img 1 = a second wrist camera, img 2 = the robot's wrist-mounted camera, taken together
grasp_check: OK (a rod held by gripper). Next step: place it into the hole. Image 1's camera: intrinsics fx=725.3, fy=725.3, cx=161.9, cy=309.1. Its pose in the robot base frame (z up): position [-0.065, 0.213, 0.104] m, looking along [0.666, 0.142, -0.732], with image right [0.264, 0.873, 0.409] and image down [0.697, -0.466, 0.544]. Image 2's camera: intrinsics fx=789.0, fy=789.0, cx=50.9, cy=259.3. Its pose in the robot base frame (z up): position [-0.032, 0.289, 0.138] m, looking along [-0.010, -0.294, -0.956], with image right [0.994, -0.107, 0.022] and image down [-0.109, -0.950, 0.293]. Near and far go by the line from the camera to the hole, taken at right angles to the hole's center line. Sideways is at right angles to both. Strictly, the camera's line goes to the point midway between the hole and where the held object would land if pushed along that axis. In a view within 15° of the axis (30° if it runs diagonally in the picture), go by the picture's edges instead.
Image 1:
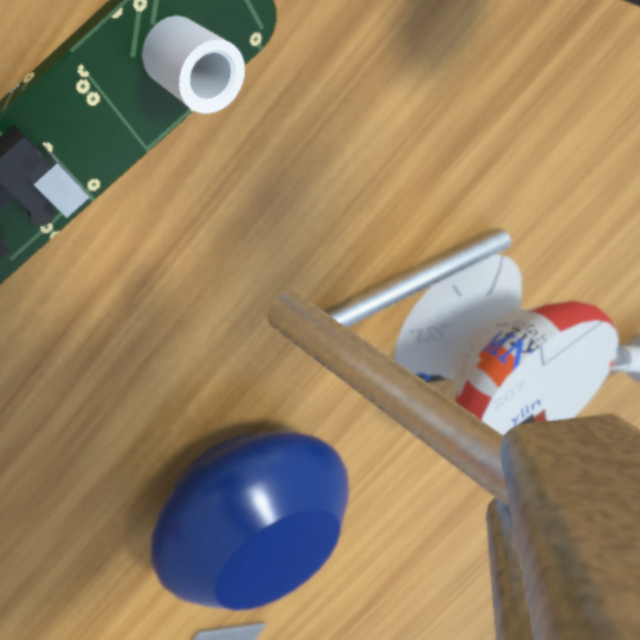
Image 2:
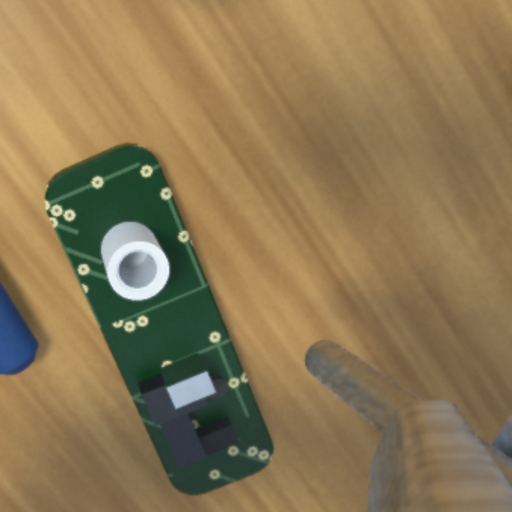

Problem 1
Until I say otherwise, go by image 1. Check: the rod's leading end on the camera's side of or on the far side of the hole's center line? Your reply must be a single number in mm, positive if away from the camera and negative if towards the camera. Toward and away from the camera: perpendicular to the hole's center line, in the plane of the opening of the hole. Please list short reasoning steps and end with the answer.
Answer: Image 1: tip at x=283, y=309, hole at x=212, y=77
Image 2: tip at x=324, y=359, hole at x=138, y=271
Let g be the gap along the axis, d the offset away from image 1's camera, and s the offset downward in image 1
s ≈ 16.9 mm
In image 1 it looks 23.7 mm out along the axis: 0.55 g + 0.83 d - 0.12 s = 23.7
In image 2 it looks 18.5 mm across the axis (right is positive): 0.98 d + 0.2 s = 18.5
Solving: g = 23.5 mm, d = 15.4 mm
Final answer: 15.4
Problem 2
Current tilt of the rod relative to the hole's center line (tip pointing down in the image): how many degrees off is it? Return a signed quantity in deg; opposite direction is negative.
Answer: 7
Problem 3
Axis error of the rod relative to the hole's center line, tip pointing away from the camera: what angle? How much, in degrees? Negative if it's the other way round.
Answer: -5
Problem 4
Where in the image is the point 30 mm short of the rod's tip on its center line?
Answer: x=477, y=450
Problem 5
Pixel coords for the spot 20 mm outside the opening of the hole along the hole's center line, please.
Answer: x=291, y=131
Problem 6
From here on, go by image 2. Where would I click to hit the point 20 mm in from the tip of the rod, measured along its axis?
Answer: x=390, y=408
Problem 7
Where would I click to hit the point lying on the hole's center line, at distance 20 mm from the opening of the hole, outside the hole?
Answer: x=157, y=315
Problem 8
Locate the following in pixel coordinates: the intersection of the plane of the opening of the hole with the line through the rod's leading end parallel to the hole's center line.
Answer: x=273, y=299
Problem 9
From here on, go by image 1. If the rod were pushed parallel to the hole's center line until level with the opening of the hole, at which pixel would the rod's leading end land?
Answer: x=201, y=225
